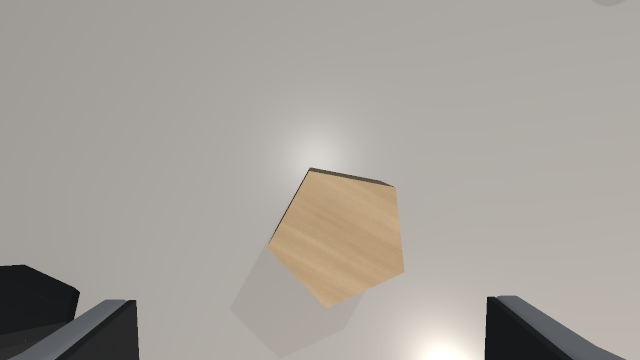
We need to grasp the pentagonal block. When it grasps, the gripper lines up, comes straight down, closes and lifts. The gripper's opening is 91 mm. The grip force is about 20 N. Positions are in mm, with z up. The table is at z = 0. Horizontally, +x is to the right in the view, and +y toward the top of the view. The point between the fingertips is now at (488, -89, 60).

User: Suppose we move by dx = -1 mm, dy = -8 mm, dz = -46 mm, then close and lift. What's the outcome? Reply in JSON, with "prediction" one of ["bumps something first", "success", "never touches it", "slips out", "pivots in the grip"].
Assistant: {"prediction": "slips out"}

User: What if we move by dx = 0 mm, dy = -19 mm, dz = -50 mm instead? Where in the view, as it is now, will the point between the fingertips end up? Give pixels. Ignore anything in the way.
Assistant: (313, 311)
